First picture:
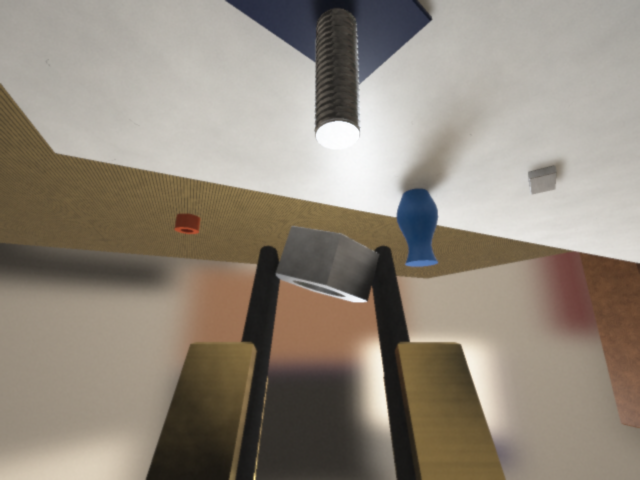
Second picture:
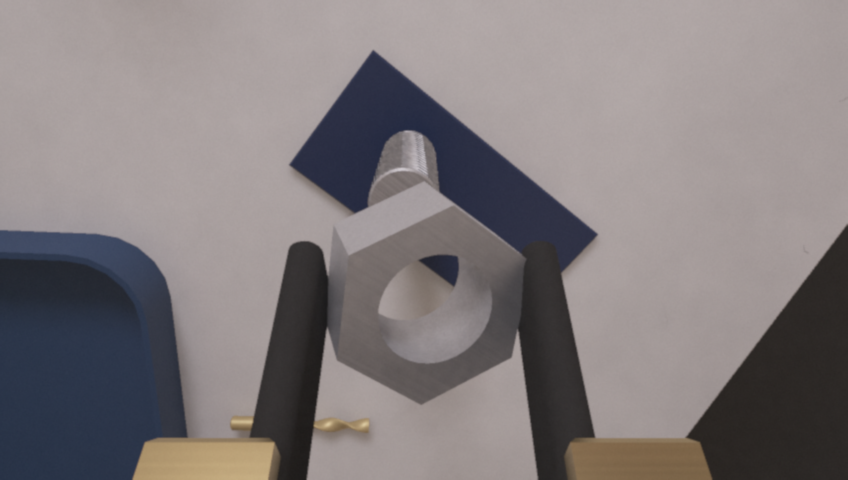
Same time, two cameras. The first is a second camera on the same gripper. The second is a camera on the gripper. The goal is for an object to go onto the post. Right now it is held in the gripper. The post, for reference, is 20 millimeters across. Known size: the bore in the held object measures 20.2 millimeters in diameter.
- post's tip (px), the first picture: (337, 136)
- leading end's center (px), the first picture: (331, 245)
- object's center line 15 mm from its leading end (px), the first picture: (320, 283)
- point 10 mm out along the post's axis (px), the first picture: (337, 157)
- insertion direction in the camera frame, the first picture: [0.00, -0.96, 0.27]
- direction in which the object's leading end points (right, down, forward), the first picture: [0.28, -0.93, 0.24]
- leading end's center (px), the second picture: (410, 273)
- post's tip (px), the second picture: (403, 203)
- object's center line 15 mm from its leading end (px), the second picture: (433, 305)
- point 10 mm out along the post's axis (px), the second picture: (402, 214)
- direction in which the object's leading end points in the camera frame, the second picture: [-0.28, -0.32, 0.91]
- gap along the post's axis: 48 mm
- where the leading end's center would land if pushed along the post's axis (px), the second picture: (413, 203)
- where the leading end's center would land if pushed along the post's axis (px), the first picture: (331, 136)

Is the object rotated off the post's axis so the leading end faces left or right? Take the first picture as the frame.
right

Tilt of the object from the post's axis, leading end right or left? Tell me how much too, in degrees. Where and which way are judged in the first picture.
right, 16°

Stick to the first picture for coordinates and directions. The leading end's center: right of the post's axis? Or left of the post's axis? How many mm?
left, 3 mm

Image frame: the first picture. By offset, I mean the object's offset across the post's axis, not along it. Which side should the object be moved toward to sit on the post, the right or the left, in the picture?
right
